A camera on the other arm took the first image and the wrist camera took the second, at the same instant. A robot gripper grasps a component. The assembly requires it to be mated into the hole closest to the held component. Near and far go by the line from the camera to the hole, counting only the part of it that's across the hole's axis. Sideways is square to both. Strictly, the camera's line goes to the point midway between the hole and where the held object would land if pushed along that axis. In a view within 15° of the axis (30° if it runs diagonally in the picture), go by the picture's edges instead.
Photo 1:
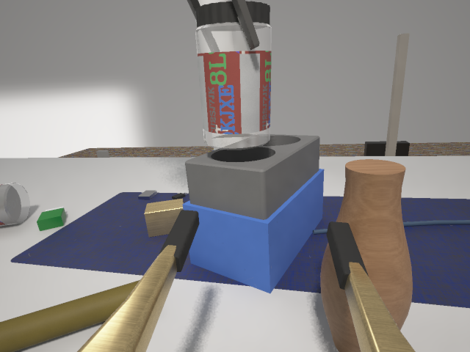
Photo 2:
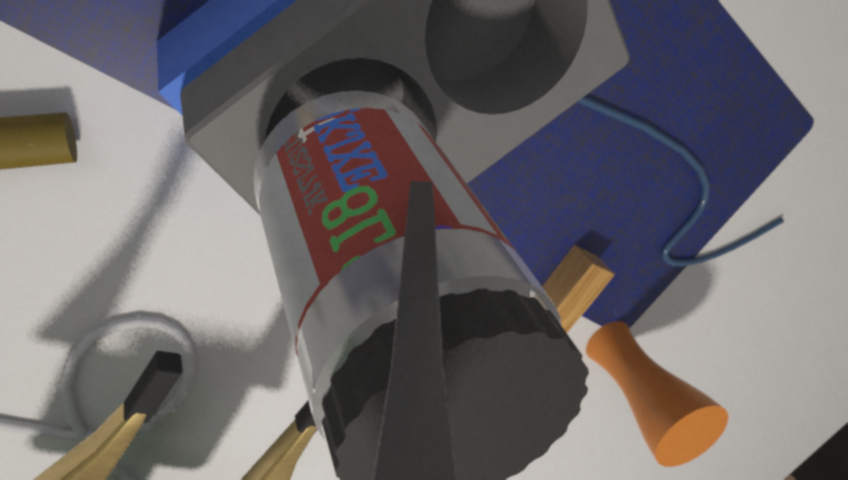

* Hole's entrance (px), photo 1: (243, 153)
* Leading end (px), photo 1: (237, 140)
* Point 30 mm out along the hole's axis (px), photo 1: (240, 120)
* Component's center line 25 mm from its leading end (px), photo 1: (236, 112)
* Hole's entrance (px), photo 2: (354, 146)
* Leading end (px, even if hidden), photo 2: (345, 173)
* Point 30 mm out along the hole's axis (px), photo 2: (379, 186)
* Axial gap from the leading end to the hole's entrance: 13.1 mm
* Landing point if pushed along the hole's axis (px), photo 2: (336, 156)
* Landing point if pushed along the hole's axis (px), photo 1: (238, 155)
